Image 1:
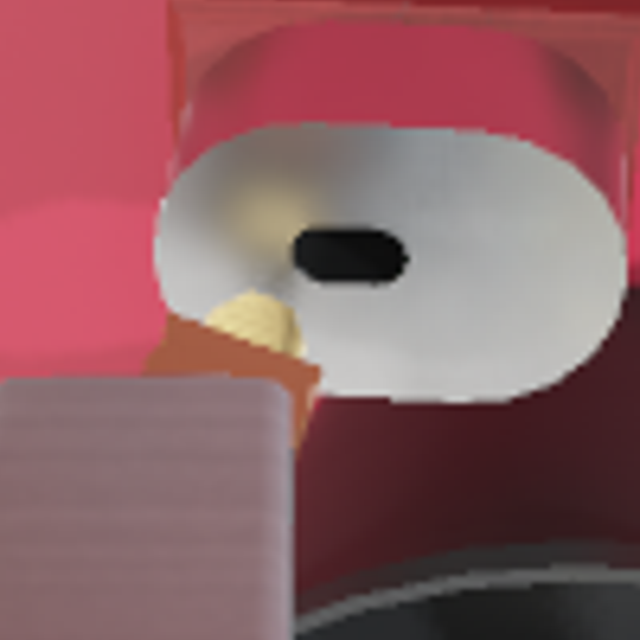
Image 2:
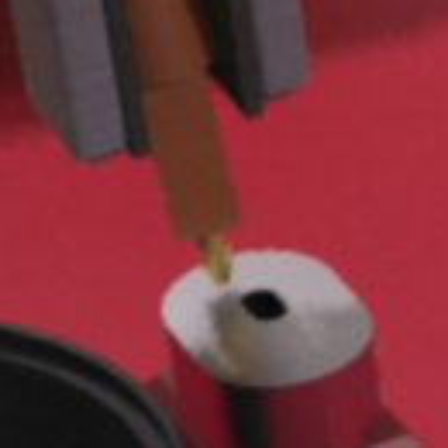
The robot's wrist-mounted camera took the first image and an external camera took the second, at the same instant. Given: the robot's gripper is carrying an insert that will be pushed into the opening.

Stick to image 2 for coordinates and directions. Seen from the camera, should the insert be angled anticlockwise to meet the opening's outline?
Yes
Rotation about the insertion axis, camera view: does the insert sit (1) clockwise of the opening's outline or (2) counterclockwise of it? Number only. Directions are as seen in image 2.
1
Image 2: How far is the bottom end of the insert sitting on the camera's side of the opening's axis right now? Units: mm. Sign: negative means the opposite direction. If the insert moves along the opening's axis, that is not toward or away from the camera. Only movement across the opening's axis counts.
-2.9
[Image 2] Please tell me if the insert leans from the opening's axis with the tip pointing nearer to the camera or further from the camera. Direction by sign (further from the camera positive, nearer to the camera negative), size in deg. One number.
-8.3
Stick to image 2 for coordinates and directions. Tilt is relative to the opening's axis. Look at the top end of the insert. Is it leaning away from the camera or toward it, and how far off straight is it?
Away from the camera, 8.3 degrees
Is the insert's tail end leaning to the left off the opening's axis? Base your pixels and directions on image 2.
yes
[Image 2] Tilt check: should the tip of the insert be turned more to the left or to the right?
left
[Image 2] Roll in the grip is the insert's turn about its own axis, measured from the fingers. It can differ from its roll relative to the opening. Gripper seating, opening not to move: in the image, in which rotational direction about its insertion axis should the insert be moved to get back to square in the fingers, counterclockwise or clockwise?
Counterclockwise
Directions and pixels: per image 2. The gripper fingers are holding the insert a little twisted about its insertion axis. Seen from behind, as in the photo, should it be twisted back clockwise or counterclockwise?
Counterclockwise
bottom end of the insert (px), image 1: (267, 309)
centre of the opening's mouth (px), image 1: (348, 256)
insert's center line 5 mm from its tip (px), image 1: (238, 374)
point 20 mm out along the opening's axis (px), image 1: (309, 531)
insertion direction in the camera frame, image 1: [0.09, -0.69, 0.72]
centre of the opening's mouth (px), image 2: (264, 304)
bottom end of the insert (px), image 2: (221, 278)
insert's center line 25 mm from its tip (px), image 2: (152, 21)
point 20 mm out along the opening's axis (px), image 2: (233, 110)
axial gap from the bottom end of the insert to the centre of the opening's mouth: 1.6 mm
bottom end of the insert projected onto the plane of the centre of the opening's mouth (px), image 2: (224, 293)
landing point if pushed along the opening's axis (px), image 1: (271, 290)
